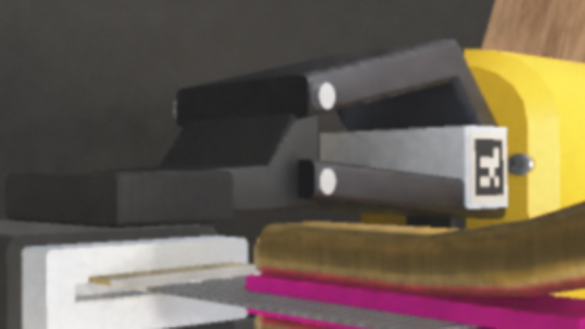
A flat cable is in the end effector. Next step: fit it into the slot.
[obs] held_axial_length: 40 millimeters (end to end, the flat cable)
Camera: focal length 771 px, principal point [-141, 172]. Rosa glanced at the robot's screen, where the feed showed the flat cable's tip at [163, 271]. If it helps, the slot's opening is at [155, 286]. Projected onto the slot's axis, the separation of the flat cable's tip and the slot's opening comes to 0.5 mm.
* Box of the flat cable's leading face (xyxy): [90, 261, 230, 282]
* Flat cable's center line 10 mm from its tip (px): [225, 279]
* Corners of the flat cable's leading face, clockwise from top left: [90, 276], [230, 261], [230, 267], [90, 282]
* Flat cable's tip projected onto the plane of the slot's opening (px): [161, 271]
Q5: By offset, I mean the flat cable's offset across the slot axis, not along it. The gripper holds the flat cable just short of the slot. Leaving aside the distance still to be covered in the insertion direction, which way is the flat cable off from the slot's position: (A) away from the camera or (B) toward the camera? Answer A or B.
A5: A
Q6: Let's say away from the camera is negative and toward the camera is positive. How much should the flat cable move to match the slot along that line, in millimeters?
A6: +1 mm
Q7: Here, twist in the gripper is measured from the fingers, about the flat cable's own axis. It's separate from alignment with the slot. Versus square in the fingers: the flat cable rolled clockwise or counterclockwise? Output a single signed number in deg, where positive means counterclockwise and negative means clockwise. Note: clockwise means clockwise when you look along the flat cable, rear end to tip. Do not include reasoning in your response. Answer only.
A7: 0.8
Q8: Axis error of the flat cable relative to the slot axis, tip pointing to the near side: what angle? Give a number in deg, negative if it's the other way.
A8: -1.4
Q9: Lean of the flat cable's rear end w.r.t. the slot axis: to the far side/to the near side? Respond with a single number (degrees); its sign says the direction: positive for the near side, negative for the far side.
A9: 1.4
